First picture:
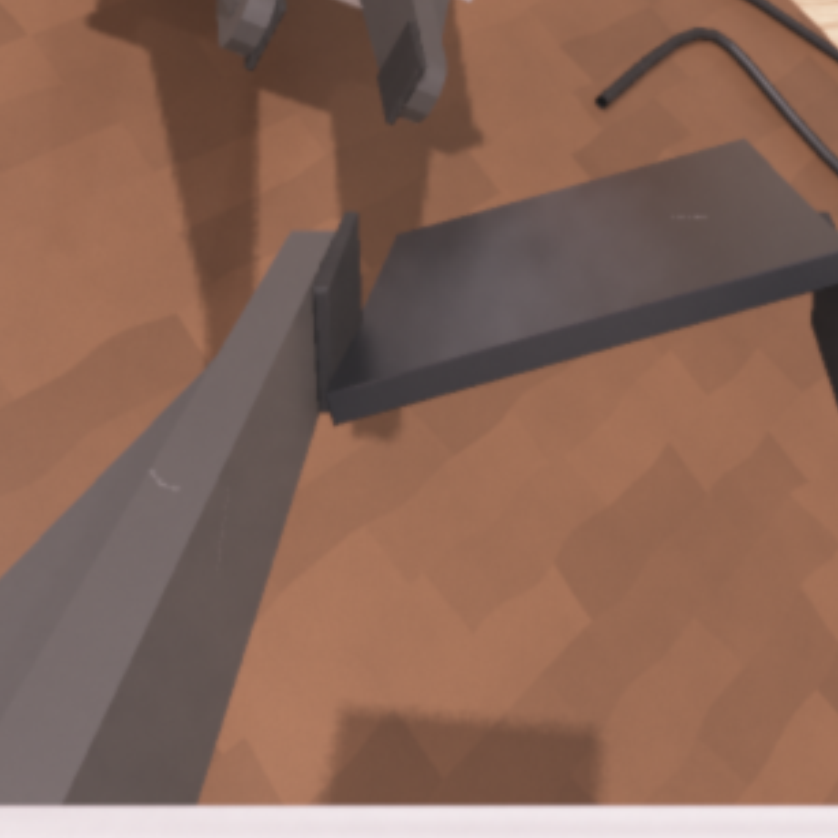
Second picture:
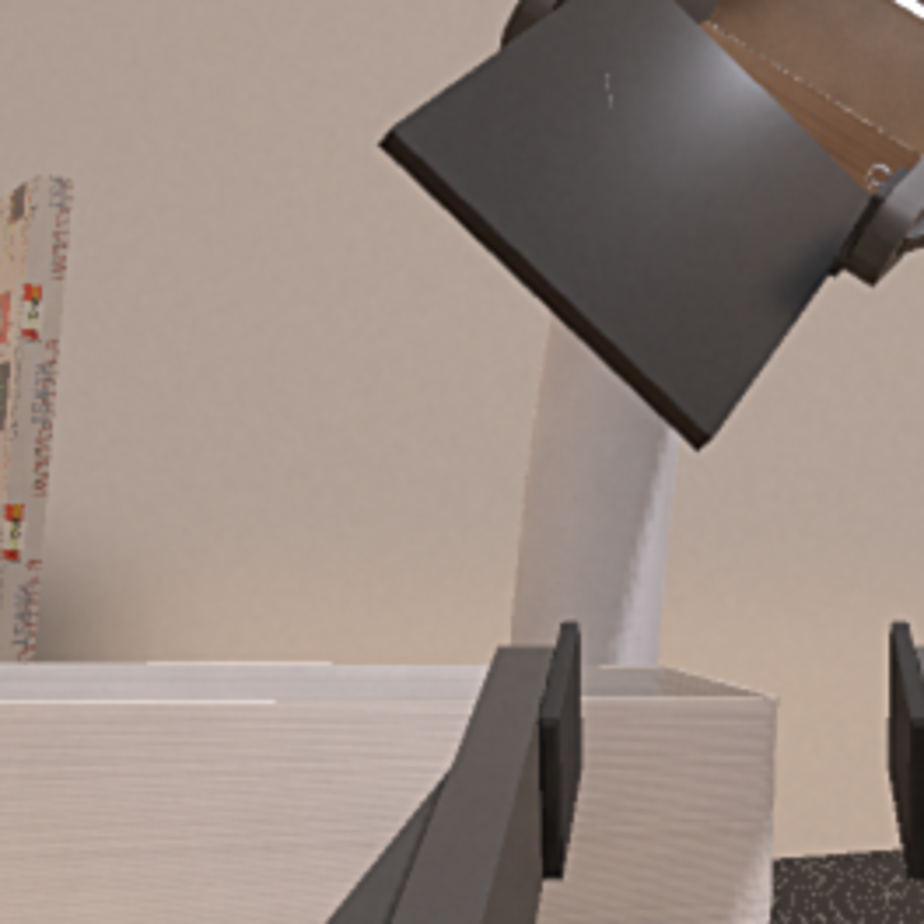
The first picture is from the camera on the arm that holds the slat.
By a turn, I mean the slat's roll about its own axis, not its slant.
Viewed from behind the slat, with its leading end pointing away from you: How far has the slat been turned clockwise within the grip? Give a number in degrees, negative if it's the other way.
-15
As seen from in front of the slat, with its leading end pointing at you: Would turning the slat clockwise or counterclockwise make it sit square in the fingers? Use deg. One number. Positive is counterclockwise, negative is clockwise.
+15
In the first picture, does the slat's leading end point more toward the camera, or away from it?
away
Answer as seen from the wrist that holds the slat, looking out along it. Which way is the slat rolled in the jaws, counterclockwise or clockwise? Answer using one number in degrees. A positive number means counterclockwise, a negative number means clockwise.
+15
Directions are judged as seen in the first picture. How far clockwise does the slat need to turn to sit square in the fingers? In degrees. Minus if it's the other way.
+15
